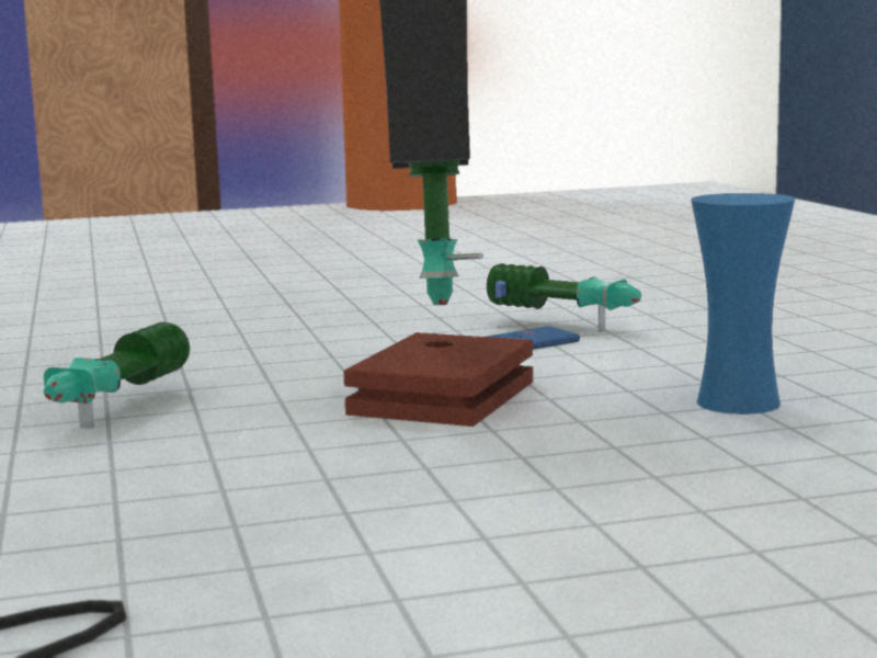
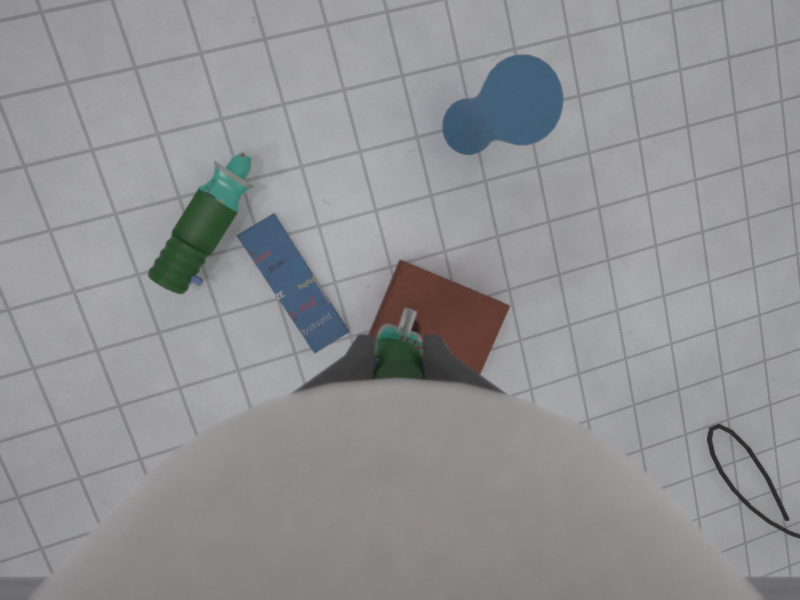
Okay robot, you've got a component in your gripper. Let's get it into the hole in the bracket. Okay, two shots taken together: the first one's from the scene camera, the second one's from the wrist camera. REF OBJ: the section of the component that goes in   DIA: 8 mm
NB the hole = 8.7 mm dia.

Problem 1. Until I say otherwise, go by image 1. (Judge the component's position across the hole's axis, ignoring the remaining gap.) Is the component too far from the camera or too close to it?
Too far from the camera, by 6.6 mm.
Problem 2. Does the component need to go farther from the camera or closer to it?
Closer to the camera, by 6.6 mm.
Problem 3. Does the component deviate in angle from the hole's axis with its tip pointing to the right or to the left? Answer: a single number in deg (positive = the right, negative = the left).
+1
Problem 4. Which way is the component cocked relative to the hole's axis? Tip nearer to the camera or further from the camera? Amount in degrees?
10 degrees nearer
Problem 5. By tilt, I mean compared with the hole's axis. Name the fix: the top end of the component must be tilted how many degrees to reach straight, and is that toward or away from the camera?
10 degrees toward the camera
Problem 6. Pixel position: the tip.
[440, 305]
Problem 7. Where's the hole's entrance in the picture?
[439, 343]
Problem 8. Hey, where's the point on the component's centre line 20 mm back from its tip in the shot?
[437, 239]
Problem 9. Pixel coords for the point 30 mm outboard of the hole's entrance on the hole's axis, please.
[436, 244]
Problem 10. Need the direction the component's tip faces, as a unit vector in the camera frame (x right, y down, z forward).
[0.04, 1.00, 0.04]
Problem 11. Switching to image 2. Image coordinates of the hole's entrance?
[410, 329]
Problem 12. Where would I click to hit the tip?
[399, 334]
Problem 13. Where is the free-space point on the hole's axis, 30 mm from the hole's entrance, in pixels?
[426, 347]
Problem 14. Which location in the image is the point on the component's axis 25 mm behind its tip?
[399, 351]
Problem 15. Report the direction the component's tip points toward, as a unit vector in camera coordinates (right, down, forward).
[0.00, -0.18, 0.98]
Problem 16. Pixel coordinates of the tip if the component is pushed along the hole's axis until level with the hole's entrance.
[394, 328]
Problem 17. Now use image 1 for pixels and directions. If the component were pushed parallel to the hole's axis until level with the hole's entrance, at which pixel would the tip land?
[441, 338]
